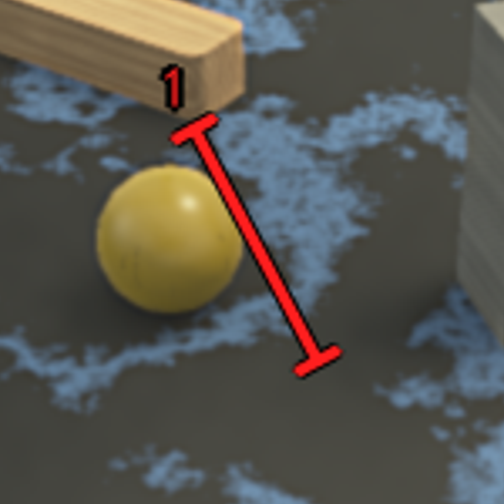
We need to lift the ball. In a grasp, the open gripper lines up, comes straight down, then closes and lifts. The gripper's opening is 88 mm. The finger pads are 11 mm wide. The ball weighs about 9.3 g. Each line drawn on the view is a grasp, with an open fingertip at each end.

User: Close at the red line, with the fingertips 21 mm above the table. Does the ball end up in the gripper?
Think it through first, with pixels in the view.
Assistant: Open fingertips: (194, 129) and (317, 361)
Way in: clear.
The fingers overlap it by 7 mm from their tips.
They meet a corner or a slope.
That's too steep for friction to hold.
Answer: No
